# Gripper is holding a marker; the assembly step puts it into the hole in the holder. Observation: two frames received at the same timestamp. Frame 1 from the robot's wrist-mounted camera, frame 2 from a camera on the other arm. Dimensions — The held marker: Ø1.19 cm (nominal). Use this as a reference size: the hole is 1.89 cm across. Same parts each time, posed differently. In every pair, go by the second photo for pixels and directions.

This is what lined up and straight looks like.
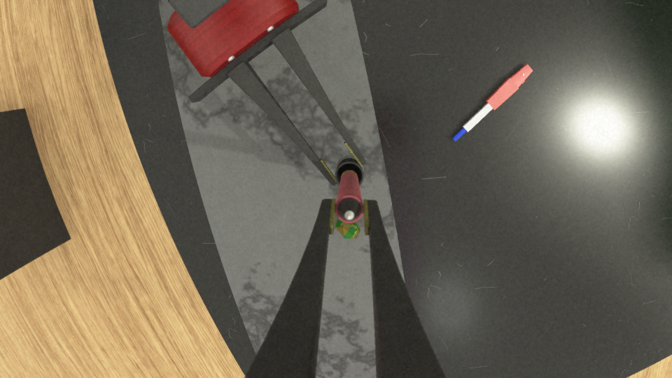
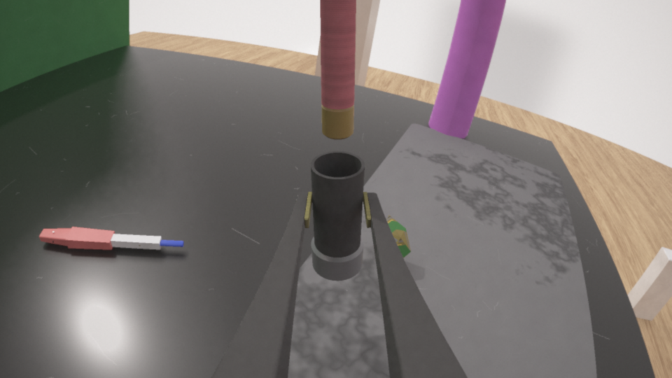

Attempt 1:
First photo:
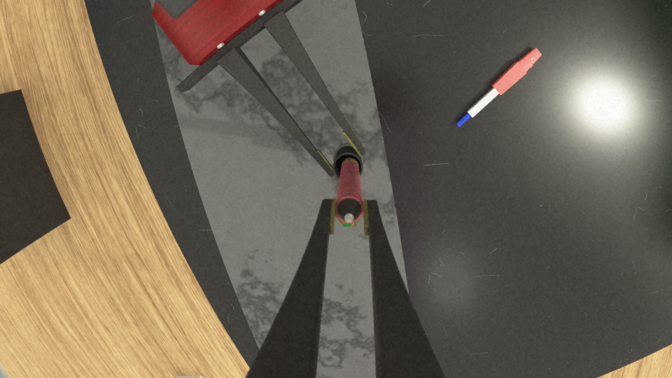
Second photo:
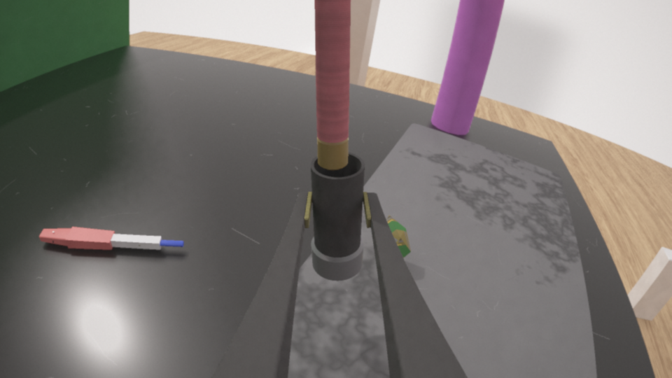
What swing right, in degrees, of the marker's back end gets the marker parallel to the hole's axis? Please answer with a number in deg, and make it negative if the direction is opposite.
0

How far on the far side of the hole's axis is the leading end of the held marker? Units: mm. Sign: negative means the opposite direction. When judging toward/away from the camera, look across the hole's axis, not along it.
-0.1

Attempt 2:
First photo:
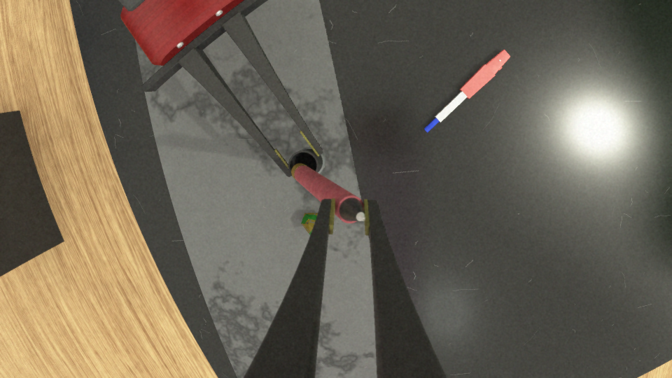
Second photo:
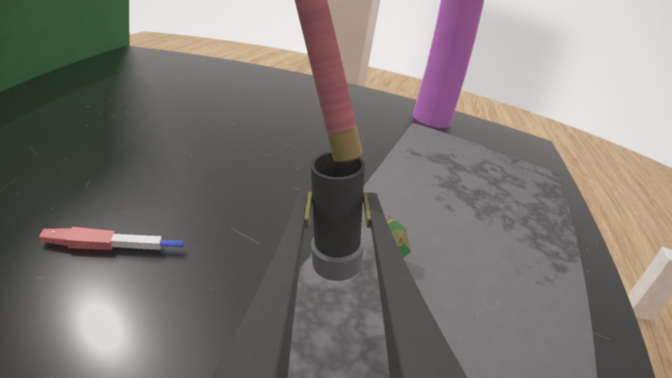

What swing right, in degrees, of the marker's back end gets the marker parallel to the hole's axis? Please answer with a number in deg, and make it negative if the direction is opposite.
+13

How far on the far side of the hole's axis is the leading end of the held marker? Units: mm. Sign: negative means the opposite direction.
+1.9

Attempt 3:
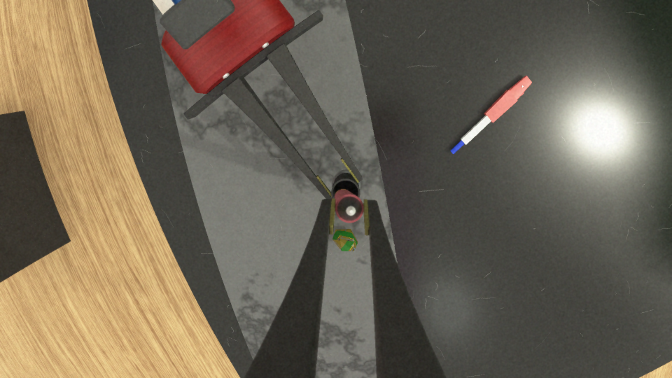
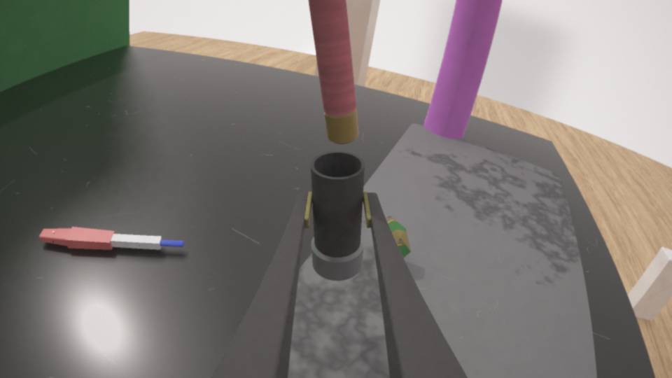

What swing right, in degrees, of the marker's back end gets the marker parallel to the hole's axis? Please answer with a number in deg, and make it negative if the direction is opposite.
+6

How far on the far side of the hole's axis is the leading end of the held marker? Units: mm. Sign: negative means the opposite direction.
-0.2
